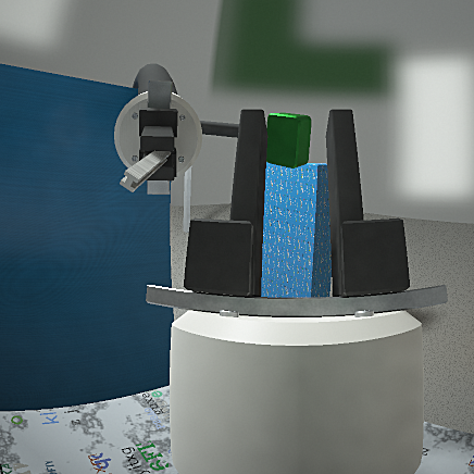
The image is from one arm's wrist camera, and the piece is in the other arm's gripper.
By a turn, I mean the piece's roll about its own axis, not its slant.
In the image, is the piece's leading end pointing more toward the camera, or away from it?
toward
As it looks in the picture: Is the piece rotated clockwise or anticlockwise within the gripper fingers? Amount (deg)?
28° clockwise
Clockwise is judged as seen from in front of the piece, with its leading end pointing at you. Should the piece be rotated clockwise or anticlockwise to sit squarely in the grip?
anticlockwise
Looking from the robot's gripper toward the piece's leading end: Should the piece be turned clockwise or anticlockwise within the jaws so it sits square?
clockwise
